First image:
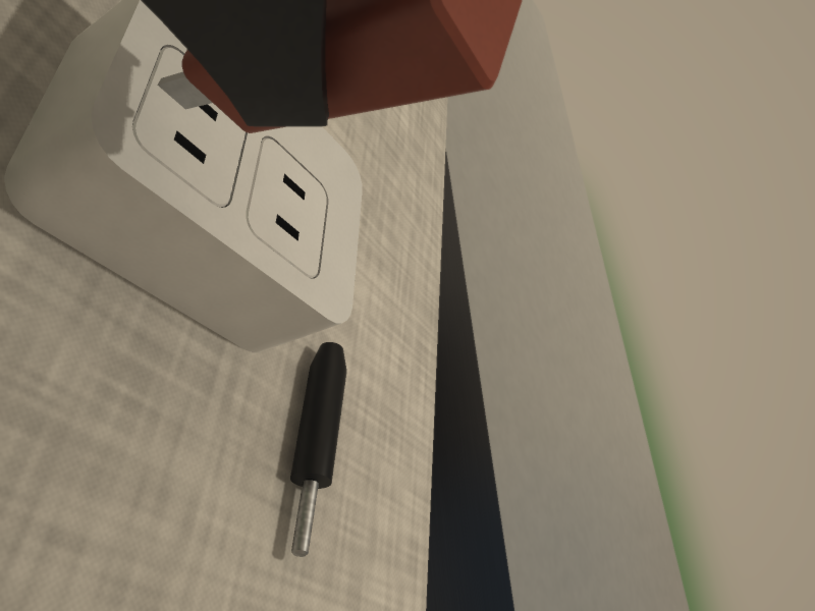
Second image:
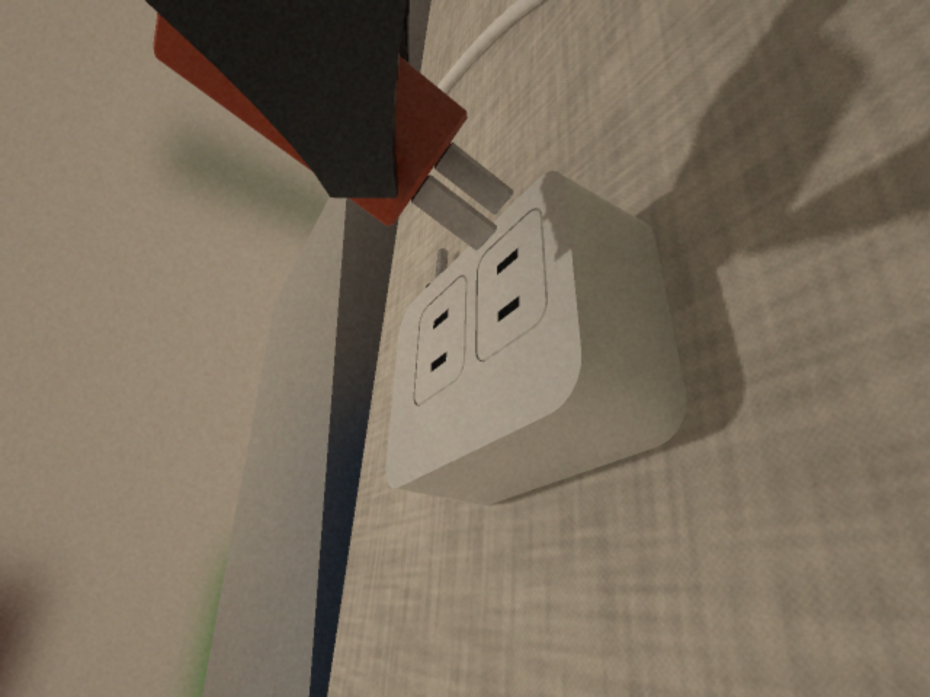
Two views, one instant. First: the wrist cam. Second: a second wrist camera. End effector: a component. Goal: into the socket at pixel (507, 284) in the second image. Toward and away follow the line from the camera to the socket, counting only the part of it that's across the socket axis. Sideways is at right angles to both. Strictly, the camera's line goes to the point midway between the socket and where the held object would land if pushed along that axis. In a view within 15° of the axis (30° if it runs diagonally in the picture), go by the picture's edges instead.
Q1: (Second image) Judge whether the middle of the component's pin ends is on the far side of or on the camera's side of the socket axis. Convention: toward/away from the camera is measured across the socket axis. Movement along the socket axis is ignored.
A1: Camera's side
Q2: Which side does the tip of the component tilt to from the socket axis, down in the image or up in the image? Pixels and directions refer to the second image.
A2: Down
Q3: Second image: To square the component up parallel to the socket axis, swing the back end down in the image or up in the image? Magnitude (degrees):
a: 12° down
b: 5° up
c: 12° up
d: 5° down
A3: a
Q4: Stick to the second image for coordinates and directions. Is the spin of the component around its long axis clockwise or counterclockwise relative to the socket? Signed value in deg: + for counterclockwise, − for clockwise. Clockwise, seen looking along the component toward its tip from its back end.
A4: 2
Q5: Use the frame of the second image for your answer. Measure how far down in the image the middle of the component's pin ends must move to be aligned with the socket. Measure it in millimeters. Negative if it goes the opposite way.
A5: 11
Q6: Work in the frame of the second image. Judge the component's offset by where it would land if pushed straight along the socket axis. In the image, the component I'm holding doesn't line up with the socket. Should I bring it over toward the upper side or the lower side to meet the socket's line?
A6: lower
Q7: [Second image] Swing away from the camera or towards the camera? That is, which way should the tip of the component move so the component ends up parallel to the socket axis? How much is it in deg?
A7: Away, 17°
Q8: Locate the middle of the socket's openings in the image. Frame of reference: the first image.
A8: [197, 125]
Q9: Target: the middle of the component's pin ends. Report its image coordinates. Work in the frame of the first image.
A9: [187, 66]
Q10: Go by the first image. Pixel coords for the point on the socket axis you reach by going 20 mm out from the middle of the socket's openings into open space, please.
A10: [269, 81]
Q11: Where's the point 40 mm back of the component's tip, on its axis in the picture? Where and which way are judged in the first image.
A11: [354, 15]
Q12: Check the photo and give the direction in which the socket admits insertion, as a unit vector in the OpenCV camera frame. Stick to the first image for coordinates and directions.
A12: [-0.83, 0.29, 0.47]
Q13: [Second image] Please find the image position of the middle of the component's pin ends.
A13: [496, 220]
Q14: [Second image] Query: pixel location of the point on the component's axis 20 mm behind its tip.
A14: [411, 154]
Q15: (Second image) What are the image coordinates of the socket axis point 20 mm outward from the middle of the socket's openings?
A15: [427, 249]
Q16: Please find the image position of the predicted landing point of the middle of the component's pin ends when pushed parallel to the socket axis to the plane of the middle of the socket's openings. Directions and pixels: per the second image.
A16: [542, 243]
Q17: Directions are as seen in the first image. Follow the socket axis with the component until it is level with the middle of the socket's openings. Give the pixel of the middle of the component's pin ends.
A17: [145, 95]
